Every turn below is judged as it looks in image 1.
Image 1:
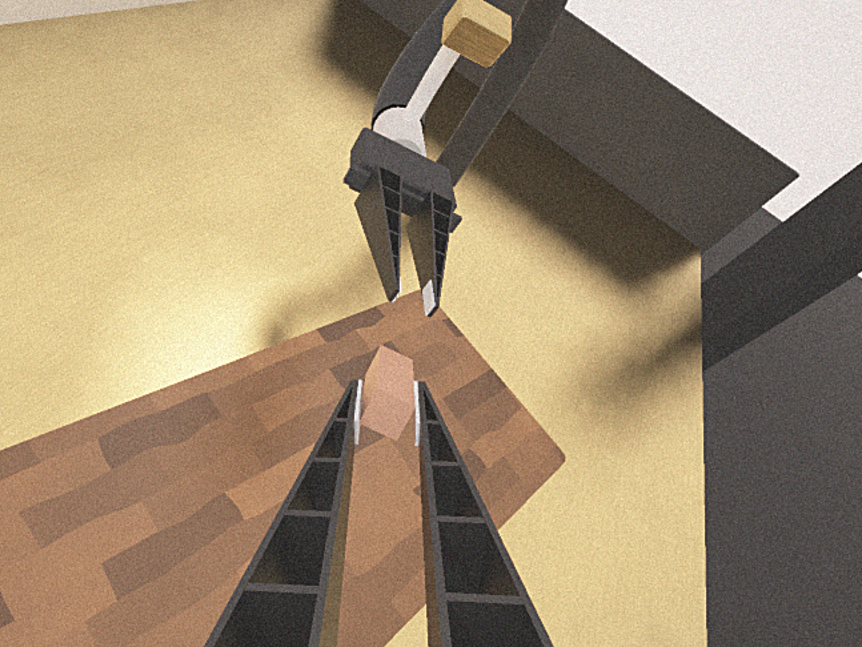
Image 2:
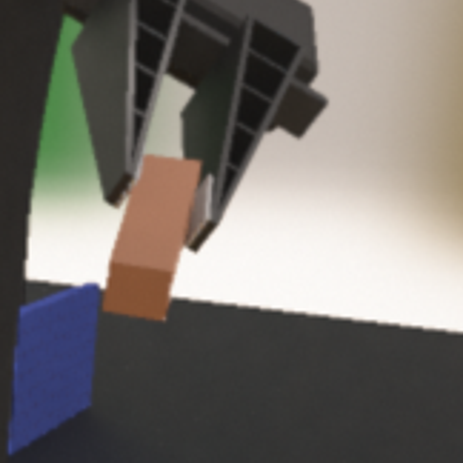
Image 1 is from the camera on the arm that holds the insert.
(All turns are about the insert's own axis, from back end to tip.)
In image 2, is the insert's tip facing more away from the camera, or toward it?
toward
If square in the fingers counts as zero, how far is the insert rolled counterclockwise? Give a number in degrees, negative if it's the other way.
-26
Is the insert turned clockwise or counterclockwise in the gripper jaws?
clockwise
